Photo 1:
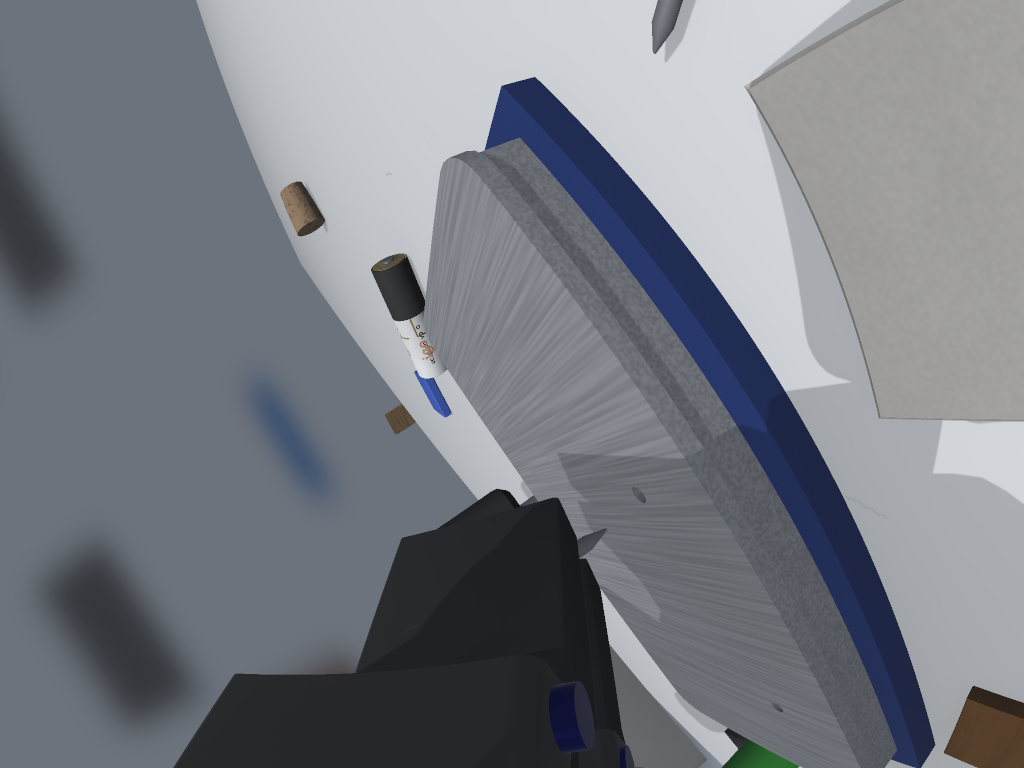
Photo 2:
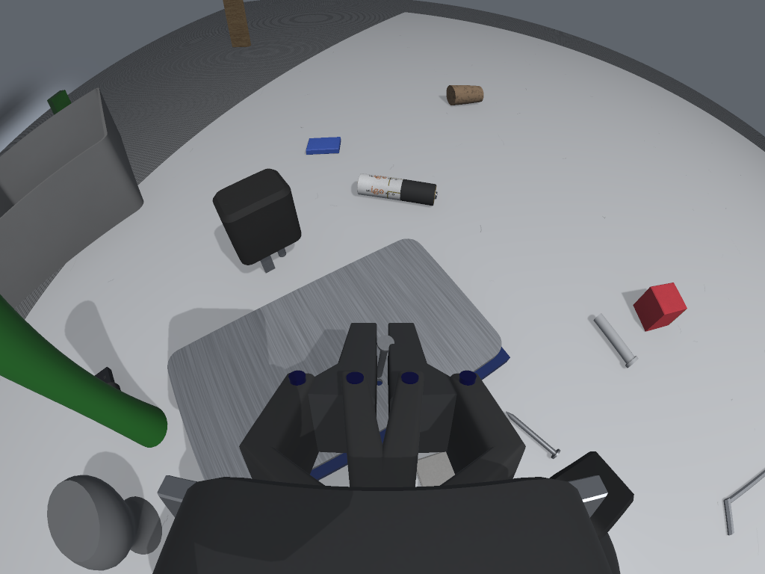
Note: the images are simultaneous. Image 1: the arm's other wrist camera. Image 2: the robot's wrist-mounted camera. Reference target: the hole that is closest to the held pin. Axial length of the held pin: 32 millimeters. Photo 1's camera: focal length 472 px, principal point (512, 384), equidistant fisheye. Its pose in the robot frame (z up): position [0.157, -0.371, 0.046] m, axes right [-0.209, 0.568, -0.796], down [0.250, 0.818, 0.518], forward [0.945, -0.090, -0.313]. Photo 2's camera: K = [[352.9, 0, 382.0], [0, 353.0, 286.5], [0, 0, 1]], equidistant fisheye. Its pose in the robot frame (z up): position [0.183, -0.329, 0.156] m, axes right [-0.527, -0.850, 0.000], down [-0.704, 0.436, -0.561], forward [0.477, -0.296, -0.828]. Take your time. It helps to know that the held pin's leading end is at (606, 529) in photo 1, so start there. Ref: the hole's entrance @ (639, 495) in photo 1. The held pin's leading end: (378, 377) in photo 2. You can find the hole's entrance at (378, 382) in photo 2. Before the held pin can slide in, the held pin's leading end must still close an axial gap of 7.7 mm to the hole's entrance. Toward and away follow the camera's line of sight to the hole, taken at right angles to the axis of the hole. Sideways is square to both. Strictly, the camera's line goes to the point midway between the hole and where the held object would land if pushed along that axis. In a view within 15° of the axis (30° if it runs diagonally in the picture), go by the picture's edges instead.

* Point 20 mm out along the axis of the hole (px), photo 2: (378, 364)
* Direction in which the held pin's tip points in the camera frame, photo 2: [-0.08, 0.56, 0.82]
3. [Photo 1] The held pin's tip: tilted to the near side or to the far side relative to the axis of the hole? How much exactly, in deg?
3° to the far side
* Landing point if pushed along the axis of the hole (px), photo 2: (378, 384)
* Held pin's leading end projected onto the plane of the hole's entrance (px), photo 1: (643, 497)
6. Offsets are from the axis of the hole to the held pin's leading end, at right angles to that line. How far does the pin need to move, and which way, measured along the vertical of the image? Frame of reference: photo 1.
0.8 mm toward the top
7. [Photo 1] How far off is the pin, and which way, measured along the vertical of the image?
0.8 mm toward the bottom
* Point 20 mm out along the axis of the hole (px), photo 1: (537, 576)
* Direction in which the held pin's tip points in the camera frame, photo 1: [0.83, -0.45, 0.34]
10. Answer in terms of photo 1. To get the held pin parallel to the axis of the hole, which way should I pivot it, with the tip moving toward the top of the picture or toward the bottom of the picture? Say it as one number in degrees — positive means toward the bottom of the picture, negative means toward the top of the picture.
-3
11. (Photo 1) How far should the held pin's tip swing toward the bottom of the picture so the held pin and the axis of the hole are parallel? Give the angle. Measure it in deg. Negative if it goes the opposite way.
-3
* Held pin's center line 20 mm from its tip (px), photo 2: (382, 358)
